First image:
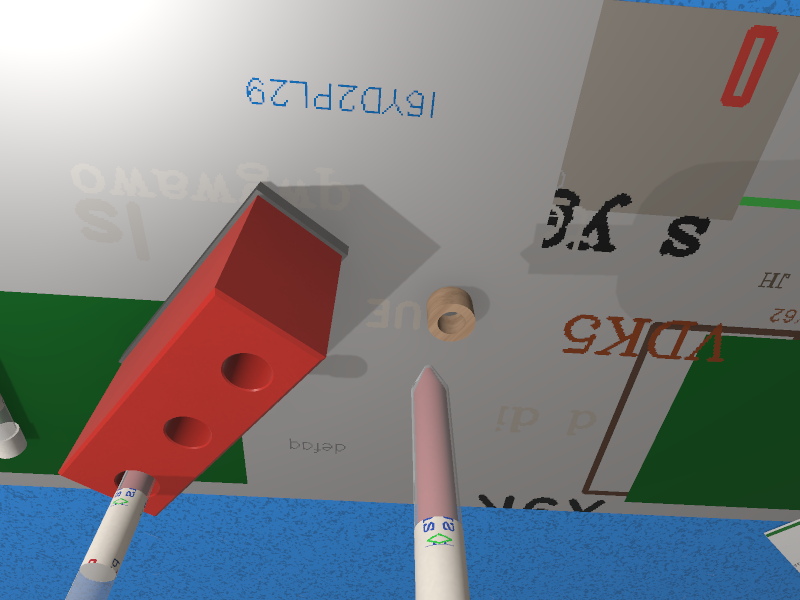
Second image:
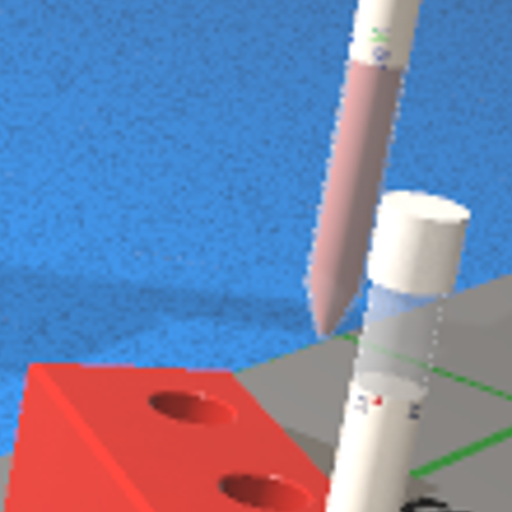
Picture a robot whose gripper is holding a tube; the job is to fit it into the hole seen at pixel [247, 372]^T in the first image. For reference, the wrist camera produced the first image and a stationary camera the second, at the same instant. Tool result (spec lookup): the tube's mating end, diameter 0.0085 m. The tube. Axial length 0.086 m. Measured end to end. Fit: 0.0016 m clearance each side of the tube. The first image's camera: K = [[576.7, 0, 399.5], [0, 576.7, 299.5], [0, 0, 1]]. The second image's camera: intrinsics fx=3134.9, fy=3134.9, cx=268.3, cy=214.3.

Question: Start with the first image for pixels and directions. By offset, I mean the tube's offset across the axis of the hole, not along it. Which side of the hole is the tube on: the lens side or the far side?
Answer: the lens side

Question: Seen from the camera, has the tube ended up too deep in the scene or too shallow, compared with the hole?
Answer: Too shallow
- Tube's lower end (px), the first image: [428, 368]
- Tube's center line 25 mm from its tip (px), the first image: [433, 451]
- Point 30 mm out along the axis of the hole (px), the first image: [214, 477]
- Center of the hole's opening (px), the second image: [192, 407]
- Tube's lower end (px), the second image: [323, 337]
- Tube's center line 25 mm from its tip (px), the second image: [355, 175]
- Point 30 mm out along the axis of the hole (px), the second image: [231, 196]
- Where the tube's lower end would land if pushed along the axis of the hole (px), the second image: [323, 338]
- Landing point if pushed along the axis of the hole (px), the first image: [428, 367]

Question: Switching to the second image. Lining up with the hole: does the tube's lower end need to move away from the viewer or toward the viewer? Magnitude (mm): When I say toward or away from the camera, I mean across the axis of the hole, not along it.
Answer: Toward, 39.9 mm

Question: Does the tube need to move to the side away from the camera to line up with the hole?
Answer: No

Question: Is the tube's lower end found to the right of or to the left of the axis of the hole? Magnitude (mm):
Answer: Right, 16.3 mm

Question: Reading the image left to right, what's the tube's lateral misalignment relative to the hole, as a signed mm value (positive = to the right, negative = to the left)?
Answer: +16.3 mm
